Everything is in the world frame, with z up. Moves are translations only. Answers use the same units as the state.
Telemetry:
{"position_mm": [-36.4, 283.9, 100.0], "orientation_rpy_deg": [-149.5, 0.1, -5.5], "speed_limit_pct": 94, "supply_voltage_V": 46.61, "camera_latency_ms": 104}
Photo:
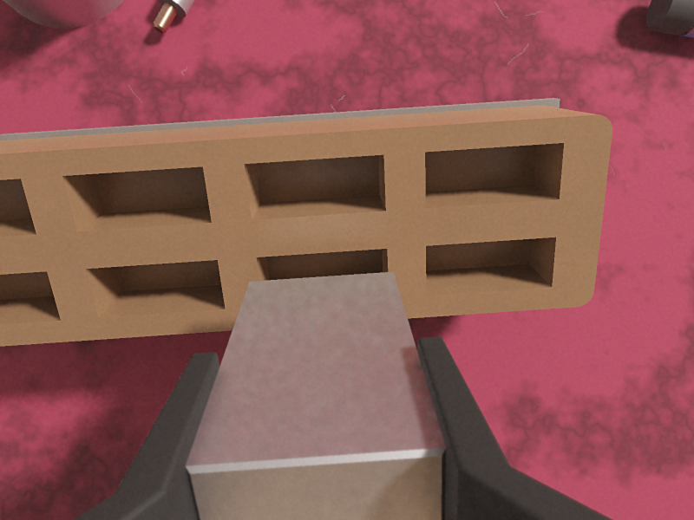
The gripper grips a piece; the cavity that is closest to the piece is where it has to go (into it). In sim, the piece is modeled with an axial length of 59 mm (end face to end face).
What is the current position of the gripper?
[-36.4, 283.9, 100.0]
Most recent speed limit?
94%
